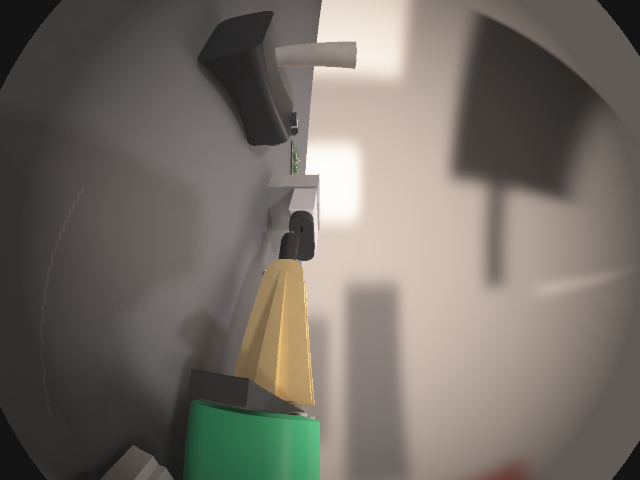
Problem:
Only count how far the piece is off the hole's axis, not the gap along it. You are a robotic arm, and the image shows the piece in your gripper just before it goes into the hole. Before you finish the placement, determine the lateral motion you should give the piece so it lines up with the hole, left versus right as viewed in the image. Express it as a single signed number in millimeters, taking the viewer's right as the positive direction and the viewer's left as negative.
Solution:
+5.5 mm
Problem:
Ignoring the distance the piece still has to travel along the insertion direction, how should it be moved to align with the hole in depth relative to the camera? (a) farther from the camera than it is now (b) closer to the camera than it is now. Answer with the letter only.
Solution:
b
